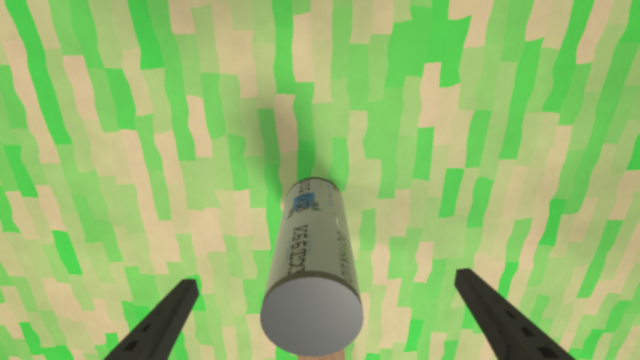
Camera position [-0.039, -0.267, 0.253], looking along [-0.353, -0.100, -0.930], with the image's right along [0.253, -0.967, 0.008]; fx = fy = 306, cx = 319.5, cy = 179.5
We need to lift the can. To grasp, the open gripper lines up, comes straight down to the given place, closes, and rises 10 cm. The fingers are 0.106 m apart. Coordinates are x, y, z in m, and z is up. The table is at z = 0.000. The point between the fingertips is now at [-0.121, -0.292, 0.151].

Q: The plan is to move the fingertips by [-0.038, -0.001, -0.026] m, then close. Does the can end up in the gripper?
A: Yes.
